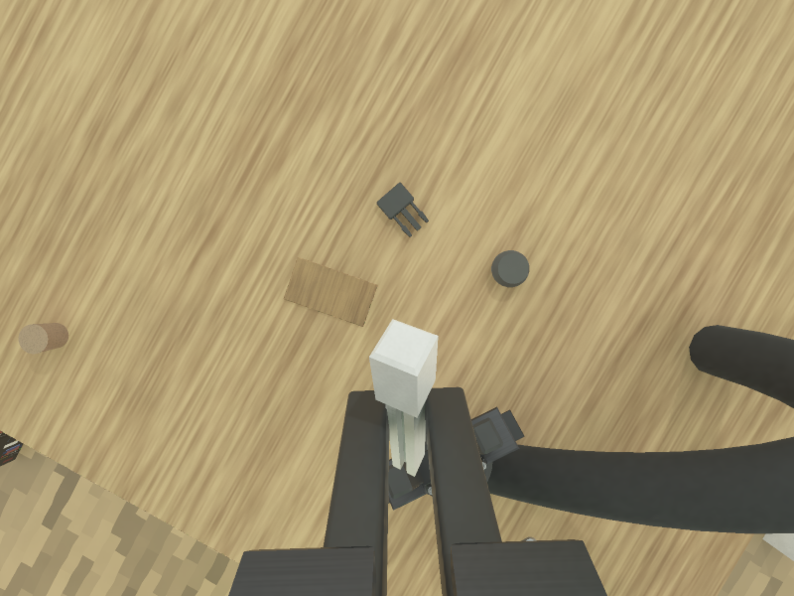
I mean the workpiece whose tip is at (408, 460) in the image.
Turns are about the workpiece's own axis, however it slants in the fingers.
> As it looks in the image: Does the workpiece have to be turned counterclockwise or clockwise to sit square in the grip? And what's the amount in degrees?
counterclockwise, 27.5 degrees
